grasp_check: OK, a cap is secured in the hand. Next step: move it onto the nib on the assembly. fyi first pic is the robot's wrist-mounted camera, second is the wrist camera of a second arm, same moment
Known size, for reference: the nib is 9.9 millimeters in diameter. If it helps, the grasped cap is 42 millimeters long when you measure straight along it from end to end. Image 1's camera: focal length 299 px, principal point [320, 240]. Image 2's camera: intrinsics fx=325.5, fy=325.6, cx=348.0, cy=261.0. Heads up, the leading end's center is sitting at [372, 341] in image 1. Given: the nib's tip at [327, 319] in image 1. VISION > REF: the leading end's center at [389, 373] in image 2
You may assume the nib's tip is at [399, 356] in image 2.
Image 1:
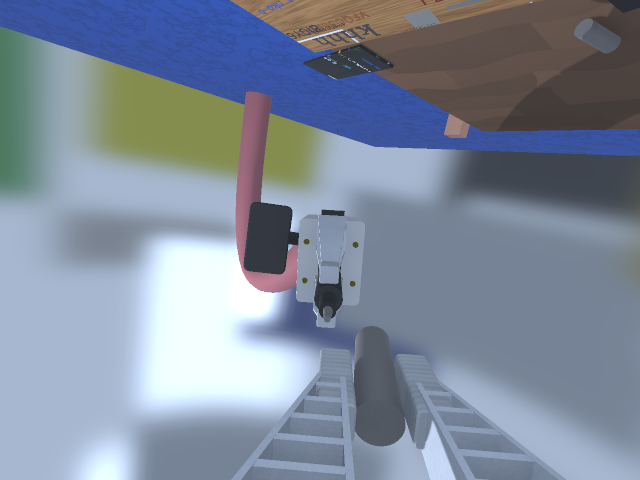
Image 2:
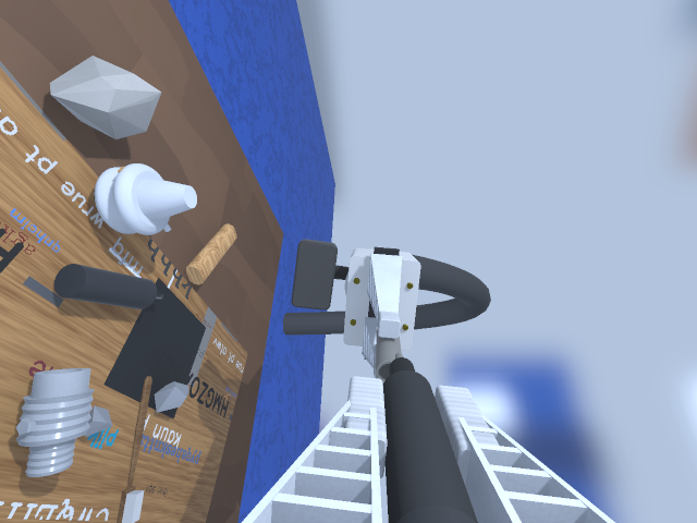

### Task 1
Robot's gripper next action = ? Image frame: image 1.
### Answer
Swing the cap's rear end 5° to the right, pivoting on its leading end. Shift the cap 18 mm to the left and 2 mm nearer to the camera. Then push it straight on.
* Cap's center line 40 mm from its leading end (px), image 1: [378, 416]
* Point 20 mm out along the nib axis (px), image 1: [326, 340]
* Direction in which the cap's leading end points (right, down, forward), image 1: [0.13, -0.16, 0.98]
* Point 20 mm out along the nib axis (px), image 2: [395, 337]
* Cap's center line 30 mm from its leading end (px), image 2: [388, 343]
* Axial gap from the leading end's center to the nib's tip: 20 mm
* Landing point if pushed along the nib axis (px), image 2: [392, 397]
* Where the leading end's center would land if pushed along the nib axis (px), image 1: [366, 320]
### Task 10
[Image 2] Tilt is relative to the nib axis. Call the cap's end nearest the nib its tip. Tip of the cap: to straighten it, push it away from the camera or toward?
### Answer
Toward
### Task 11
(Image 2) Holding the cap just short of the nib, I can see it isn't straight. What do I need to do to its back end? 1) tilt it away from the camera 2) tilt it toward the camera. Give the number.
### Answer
1
